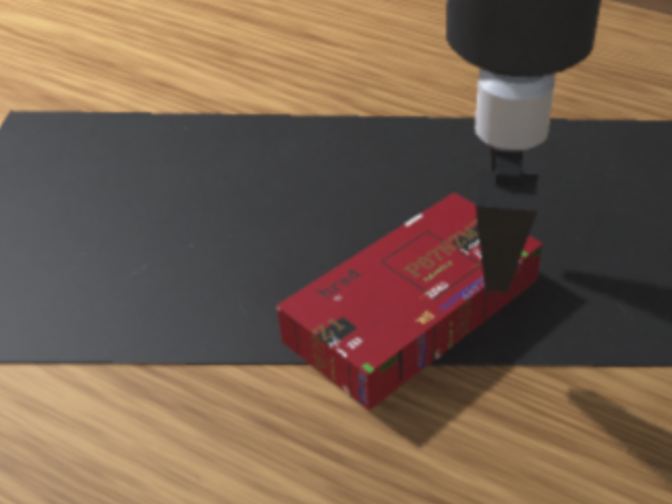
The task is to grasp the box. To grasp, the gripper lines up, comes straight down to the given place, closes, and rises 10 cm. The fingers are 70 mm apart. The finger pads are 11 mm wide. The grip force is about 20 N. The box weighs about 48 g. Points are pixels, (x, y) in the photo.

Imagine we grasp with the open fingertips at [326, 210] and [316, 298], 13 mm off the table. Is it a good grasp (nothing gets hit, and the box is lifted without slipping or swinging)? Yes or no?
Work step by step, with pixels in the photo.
Way in: a finger hits the box at [324, 283].
Answer: No
